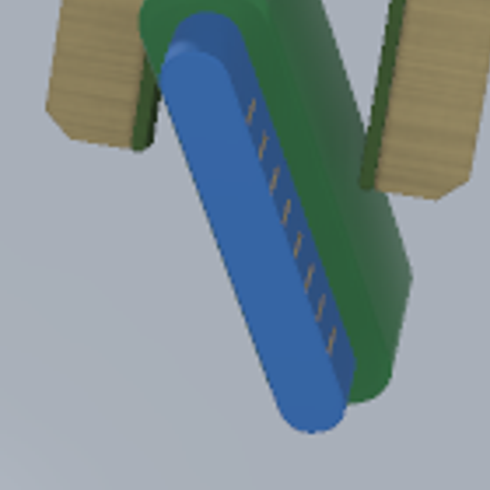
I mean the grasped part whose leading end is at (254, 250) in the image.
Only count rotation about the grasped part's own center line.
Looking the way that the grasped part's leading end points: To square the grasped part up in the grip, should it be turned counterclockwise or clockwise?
counterclockwise
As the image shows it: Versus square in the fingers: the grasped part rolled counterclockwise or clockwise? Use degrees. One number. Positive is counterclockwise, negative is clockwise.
24
